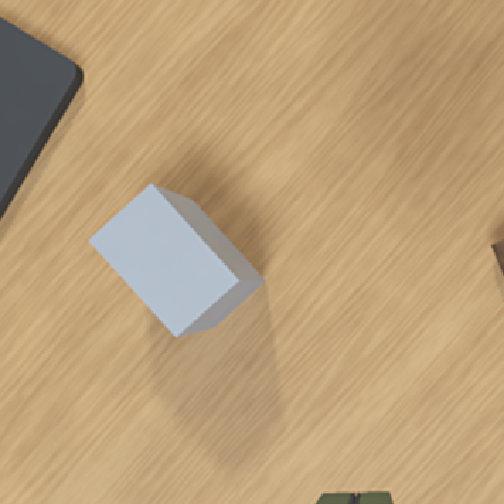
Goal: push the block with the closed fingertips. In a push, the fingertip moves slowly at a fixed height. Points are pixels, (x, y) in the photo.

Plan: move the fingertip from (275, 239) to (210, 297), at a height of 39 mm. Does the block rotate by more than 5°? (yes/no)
yes
